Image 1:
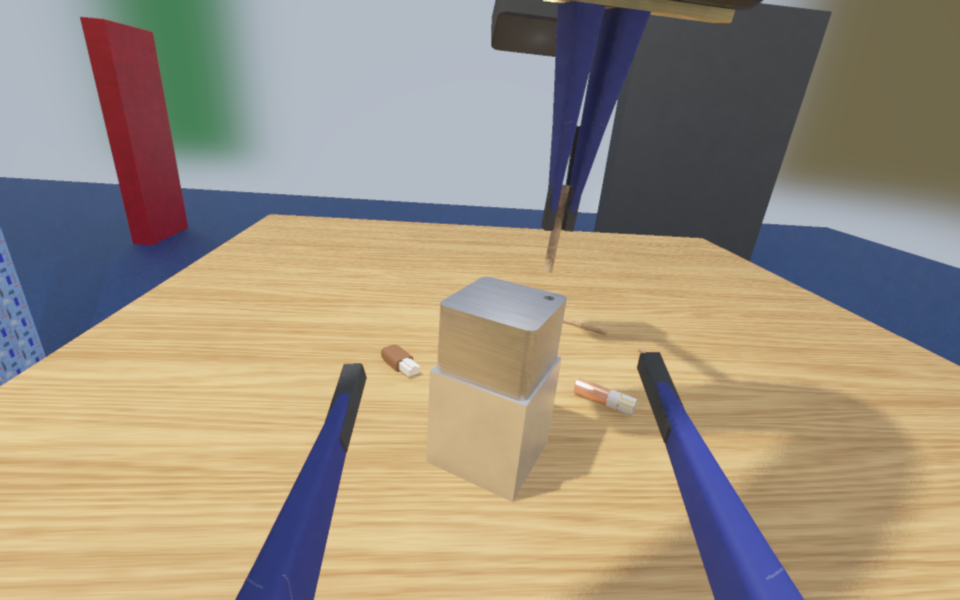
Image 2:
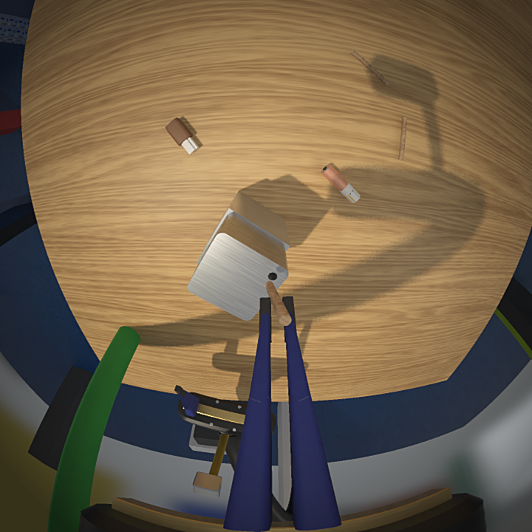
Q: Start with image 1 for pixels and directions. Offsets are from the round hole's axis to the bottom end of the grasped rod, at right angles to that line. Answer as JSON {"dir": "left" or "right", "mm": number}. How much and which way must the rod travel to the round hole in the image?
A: {"dir": "right", "mm": 3.4}
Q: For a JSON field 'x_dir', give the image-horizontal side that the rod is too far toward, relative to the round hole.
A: left
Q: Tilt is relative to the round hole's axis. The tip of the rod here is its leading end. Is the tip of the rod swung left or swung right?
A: It's swung left.
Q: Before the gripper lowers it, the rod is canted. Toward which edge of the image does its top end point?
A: Right
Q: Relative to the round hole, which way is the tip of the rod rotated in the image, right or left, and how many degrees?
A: Left, 3 degrees
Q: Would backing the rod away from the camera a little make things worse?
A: Yes
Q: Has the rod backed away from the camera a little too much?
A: Yes
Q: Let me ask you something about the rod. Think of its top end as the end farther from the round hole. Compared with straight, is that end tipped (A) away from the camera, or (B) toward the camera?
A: A
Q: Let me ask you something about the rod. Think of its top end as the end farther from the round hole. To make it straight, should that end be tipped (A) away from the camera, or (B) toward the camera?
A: B
